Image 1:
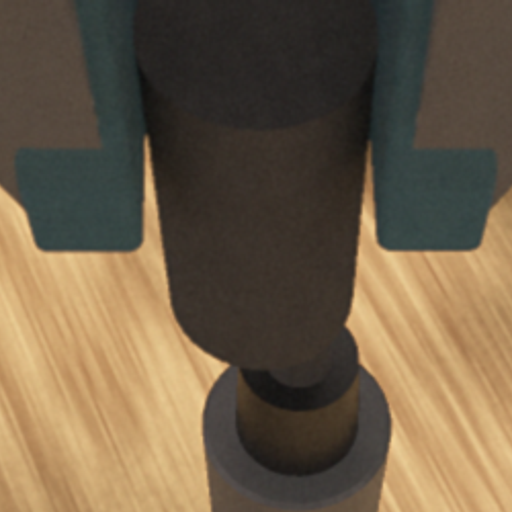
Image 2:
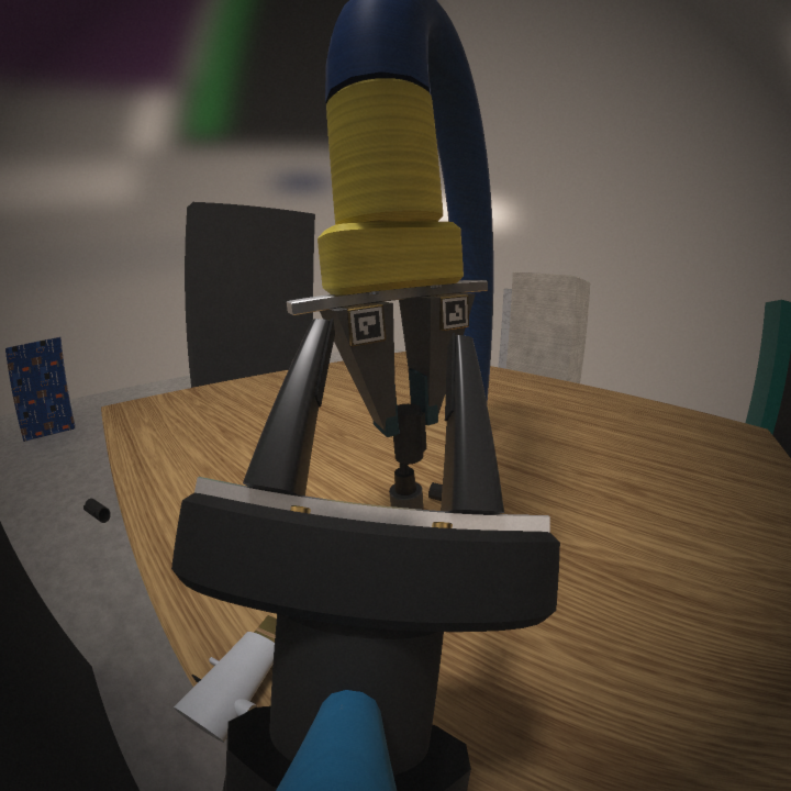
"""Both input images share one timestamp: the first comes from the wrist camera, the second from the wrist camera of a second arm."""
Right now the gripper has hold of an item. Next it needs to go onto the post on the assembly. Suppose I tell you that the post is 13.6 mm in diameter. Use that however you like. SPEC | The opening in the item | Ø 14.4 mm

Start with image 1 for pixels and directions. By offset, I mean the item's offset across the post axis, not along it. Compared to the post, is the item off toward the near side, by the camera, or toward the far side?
Toward the far side, 1.0 mm.

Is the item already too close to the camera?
No

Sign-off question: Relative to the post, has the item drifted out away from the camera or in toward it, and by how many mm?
Out away from the camera, 1.0 mm

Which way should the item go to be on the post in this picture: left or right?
right

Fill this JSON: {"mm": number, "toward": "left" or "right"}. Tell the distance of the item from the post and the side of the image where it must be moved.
{"mm": 3.6, "toward": "right"}
